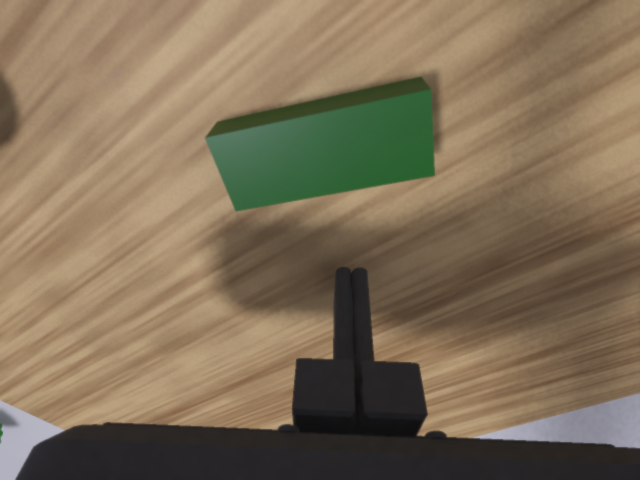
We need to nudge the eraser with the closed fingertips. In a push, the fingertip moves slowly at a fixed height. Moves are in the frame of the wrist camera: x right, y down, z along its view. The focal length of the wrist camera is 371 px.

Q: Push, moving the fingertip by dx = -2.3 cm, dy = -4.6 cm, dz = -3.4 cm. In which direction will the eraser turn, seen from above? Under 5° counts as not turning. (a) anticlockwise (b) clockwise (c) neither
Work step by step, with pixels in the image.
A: The push goes from [349, 285] to [280, 141].
In the image, it goes mostly up.
The center of mass is at [323, 148].
The push's line passes left of the center of mass.
Pushing up, left of the center of mass, turns it clockwise.
Answer: b

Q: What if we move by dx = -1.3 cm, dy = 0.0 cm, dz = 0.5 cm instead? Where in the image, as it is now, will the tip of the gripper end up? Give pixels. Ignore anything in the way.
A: [315, 284]
